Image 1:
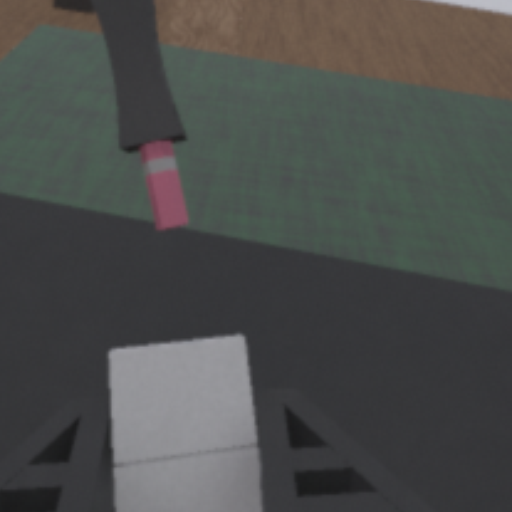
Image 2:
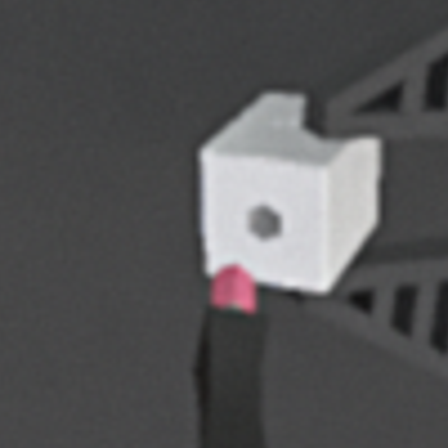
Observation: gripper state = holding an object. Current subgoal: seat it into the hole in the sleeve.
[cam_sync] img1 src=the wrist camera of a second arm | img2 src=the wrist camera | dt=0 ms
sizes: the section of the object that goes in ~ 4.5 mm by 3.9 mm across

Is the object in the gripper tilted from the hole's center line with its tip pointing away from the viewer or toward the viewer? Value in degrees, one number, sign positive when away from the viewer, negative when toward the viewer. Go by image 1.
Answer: 20
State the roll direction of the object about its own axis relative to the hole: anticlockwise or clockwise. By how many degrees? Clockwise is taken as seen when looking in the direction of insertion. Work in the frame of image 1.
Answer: Can't tell exactly from this view: somewhere between 30 degrees clockwise and 1 degree clockwise. I'd look again from closer, or from another side.
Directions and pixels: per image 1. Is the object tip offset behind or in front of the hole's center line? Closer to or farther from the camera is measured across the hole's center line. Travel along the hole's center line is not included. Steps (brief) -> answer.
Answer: Image 1: tip at (172, 227), hole at (176, 356)
Image 2: tip at (232, 278), hole at (263, 223)
Let g be the gap along the axis, d the offset away from image 1's camera, and s the offset to the right in image 1
s ≈ 0.9 mm
In image 1 it looks 17.3 mm out along the axis: 0.98 g - 0.22 d = 17.3
In image 2 it looks 1.5 mm across the axis (right is positive): -0.81 d - 0.59 s = 1.5
Solving: g = 17.1 mm, d = -2.5 mm
Answer: In front
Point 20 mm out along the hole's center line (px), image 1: (165, 215)
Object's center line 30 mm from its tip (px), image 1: (128, 19)
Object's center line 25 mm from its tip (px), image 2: (229, 426)
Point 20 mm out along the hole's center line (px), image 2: (201, 292)
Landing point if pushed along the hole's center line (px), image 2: (284, 219)
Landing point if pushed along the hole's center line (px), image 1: (183, 350)
